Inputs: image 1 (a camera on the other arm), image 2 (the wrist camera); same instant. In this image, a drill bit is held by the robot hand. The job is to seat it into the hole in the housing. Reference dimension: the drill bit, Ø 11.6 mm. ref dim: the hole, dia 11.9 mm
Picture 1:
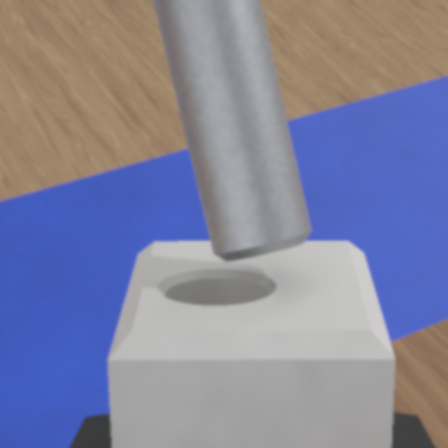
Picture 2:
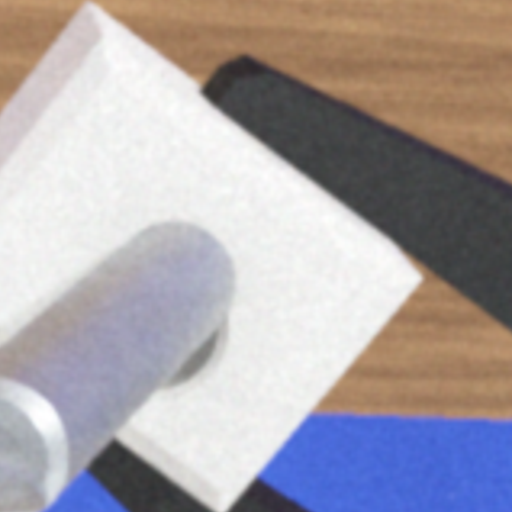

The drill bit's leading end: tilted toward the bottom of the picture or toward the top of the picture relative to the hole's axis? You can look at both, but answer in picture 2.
up
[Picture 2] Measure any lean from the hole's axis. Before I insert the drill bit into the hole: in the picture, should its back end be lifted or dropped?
Lifted
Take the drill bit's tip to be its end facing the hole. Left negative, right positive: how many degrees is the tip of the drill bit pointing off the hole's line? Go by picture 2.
18°
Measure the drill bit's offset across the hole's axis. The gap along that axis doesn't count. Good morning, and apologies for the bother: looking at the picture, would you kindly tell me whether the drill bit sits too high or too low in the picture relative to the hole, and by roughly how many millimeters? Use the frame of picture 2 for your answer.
Too high, by 6 mm
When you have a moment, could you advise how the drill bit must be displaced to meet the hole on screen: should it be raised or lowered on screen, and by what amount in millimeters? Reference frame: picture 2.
Lowered, 6 mm
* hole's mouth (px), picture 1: (216, 286)
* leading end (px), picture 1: (264, 252)
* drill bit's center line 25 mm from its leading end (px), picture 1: (213, 32)
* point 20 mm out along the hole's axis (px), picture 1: (214, 109)
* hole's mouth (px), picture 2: (156, 331)
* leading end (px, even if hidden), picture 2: (177, 279)
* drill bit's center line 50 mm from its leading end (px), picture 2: (17, 428)
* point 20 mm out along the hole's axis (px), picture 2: (171, 380)
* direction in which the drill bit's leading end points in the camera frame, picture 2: [0.41, -0.34, 0.85]
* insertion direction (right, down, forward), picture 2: [0.11, -0.32, 0.94]
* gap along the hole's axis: 3 mm
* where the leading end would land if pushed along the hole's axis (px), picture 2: (175, 272)
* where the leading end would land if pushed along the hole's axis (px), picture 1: (264, 280)
